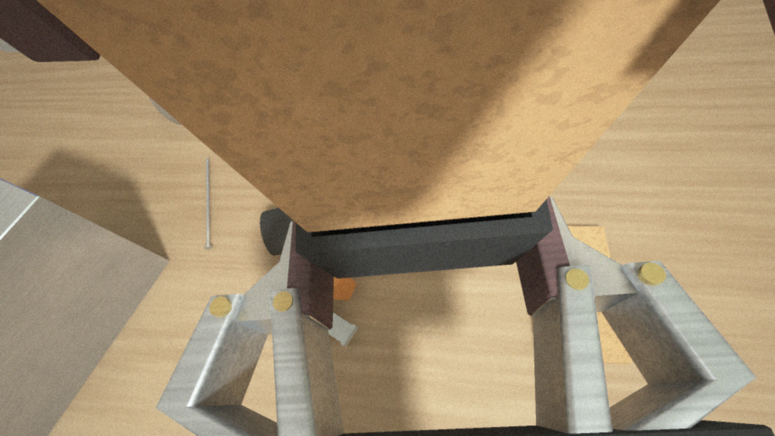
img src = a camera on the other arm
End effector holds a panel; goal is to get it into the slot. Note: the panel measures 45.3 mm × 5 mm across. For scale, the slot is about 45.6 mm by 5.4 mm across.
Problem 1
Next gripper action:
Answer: It's lined up and straight, so guide it straight in.

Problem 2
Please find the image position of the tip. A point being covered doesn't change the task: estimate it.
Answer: [417, 210]

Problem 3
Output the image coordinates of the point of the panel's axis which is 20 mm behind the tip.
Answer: [413, 166]

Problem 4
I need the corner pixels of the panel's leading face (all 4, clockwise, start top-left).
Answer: [307, 209], [530, 188], [535, 211], [307, 232]

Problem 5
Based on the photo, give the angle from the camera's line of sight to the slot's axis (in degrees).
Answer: 19

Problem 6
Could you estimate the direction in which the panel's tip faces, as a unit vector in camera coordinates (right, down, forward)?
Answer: [0.11, 0.31, 0.94]

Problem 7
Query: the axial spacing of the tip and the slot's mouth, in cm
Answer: 0.3

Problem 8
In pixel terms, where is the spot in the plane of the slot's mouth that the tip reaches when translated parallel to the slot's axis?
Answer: [417, 215]
